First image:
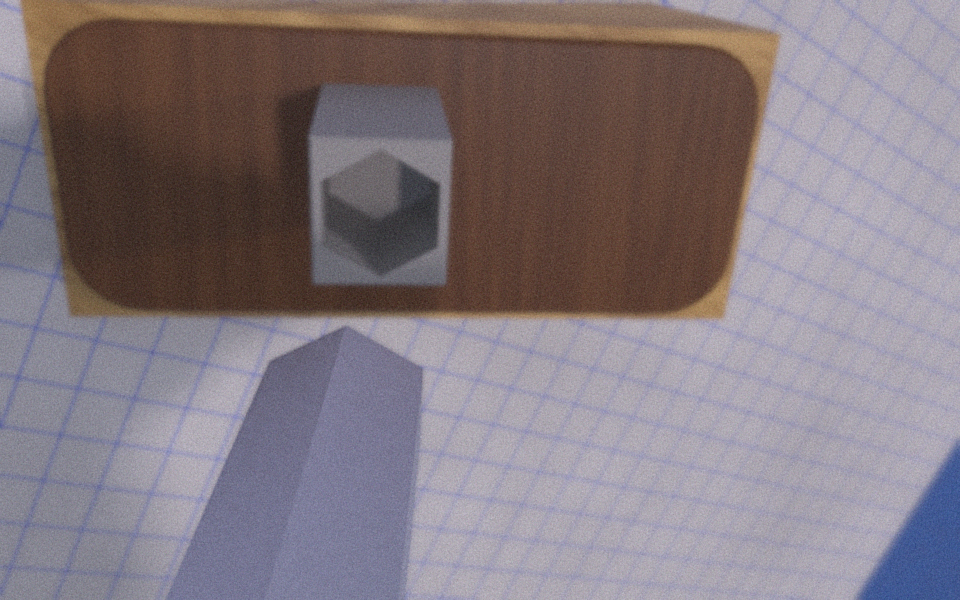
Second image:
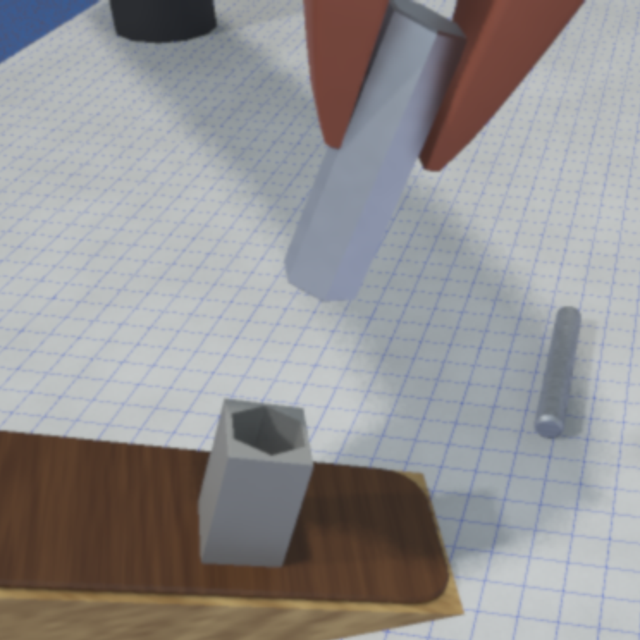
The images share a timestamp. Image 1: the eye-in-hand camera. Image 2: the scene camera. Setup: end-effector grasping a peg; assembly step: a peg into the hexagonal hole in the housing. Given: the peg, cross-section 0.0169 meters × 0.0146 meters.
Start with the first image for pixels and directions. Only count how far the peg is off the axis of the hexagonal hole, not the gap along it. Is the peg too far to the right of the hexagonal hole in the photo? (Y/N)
N

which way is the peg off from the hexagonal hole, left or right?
left

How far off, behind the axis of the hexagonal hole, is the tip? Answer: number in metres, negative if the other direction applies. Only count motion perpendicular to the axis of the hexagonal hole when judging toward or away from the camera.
+0.006

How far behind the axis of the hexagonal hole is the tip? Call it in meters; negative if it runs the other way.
+0.006

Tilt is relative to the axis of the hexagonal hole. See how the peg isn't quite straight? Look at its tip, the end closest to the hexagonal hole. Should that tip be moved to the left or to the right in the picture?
Left

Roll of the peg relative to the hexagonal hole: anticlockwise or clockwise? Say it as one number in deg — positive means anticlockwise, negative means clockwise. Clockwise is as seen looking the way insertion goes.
0

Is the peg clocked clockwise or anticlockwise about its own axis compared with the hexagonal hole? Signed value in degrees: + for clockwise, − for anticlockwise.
0
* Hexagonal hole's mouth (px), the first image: (380, 215)
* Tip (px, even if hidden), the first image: (347, 399)
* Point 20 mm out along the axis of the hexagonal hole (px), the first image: (381, 277)
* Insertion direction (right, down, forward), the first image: [-0.10, -0.43, 0.90]
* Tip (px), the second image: (318, 282)
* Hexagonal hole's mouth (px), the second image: (268, 429)
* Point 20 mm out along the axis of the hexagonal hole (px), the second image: (288, 356)
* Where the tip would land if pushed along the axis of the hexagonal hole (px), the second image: (280, 414)
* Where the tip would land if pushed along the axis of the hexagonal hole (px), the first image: (355, 257)

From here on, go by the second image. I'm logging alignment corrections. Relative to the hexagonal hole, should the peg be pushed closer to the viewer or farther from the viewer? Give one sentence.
It should be pushed closer to the viewer.

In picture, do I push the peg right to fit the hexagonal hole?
No
